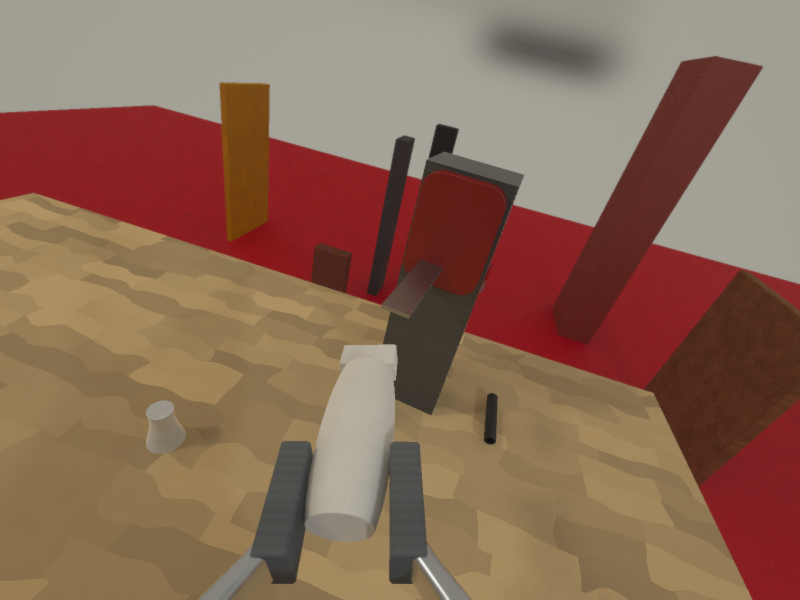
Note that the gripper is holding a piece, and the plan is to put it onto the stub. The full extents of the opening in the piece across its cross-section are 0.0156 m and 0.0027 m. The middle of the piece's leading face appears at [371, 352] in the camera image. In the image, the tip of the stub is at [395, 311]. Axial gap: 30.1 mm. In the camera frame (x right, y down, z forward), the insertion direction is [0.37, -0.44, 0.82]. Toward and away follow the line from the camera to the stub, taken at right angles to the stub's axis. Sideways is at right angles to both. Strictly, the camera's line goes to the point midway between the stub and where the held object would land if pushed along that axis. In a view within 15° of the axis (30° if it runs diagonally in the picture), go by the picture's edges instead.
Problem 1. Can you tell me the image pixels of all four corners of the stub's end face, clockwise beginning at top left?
[381, 304], [409, 315], [408, 319], [381, 307]
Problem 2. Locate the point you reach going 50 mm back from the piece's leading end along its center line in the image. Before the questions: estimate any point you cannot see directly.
[352, 456]
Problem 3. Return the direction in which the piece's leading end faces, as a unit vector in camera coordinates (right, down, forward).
[0.07, -0.55, 0.83]
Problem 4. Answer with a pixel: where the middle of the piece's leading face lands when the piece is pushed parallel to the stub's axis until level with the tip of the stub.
[396, 319]
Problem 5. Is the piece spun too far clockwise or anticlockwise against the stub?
anticlockwise
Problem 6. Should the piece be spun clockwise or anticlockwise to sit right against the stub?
clockwise
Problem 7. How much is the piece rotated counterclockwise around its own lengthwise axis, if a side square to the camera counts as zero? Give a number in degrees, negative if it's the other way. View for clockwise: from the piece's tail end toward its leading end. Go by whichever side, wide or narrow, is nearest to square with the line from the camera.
14
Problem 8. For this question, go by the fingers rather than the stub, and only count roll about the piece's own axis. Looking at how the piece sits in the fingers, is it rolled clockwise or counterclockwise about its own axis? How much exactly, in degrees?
Counterclockwise, 5°
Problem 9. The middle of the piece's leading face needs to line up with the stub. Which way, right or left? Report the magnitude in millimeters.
Left, 3 mm
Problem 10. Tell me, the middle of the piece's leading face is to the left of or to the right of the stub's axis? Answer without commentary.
Right
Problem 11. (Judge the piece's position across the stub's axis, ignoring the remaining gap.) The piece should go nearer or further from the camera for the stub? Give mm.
Nearer, 4 mm.
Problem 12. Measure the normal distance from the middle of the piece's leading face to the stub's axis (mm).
5 mm
